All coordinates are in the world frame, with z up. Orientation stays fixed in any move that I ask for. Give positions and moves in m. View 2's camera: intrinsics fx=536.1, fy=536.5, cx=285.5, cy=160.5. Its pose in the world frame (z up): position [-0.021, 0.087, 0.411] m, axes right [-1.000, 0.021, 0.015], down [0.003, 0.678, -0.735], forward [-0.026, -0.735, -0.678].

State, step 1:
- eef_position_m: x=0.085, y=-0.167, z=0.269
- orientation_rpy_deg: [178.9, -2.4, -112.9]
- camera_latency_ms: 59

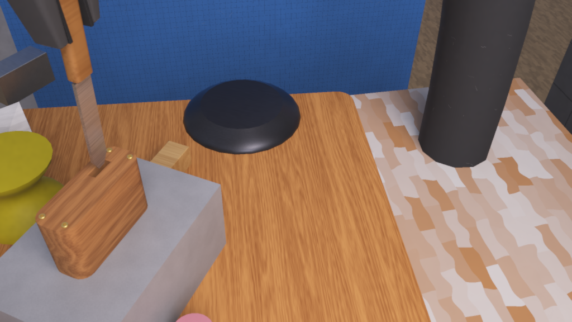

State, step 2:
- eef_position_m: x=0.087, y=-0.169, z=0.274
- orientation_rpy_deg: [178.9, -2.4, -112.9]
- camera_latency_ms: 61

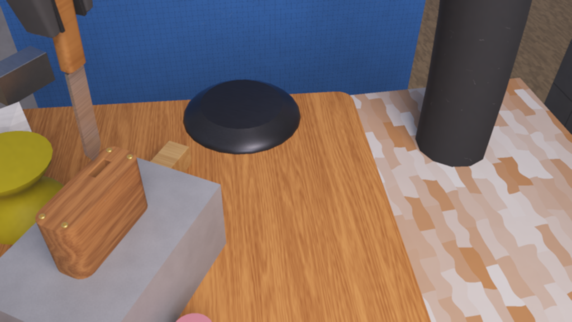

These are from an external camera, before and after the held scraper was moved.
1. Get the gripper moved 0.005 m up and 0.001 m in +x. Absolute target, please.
x=0.088, y=-0.169, z=0.279

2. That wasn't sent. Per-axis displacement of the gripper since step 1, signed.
x=0.002, y=-0.002, z=0.005
